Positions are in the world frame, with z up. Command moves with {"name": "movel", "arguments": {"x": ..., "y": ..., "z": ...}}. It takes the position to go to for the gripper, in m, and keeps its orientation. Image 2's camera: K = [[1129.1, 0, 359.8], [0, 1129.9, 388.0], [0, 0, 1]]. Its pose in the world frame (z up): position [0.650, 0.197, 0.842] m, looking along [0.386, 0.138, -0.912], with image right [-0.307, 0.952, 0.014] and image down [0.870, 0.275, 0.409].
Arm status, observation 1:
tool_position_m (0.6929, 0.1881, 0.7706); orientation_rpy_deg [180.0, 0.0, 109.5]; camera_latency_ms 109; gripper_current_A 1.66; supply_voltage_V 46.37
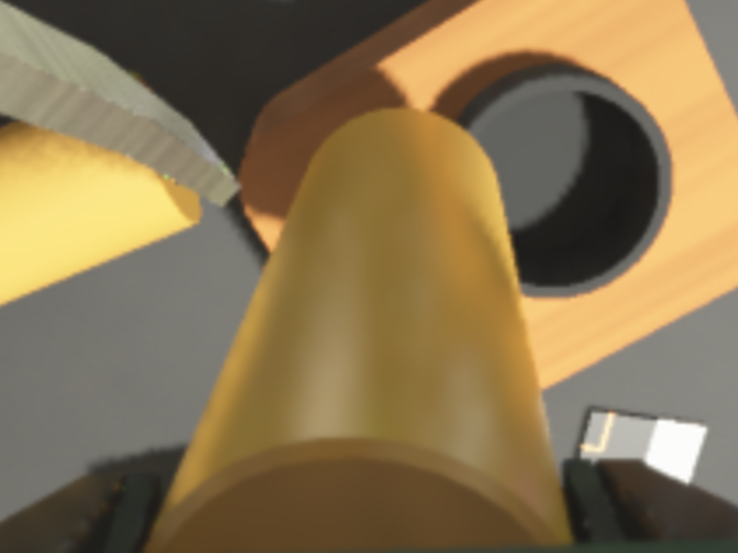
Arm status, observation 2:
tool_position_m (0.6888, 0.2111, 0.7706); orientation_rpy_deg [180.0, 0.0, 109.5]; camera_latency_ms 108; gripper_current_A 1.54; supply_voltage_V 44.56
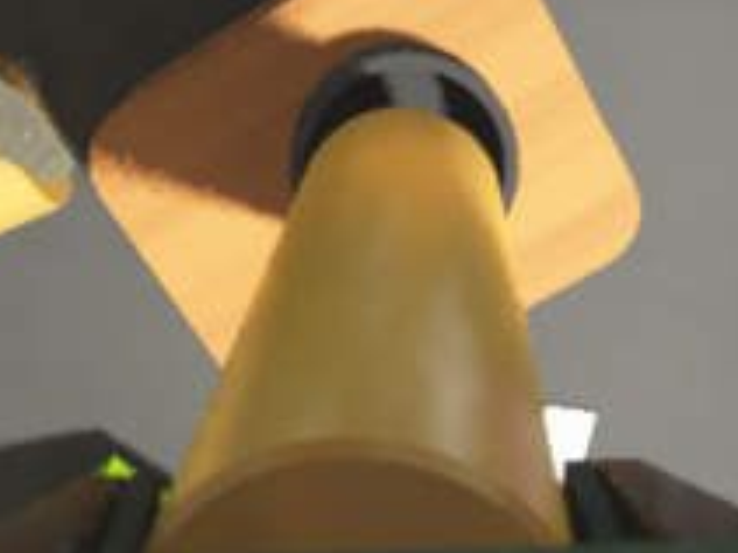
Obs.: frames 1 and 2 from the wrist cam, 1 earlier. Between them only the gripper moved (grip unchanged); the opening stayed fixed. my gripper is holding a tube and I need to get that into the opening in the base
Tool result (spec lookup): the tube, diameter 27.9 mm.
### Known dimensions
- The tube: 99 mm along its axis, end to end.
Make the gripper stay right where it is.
{"name": "movel", "arguments": {"x": 0.6888, "y": 0.2111, "z": 0.7706}}
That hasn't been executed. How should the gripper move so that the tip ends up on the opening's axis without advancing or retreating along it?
{"name": "movel", "arguments": {"x": 0.6860, "y": 0.2115, "z": 0.7706}}
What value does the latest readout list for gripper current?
1.54 A
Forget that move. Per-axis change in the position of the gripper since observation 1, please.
(-0.0041, 0.0230, 0.0000)
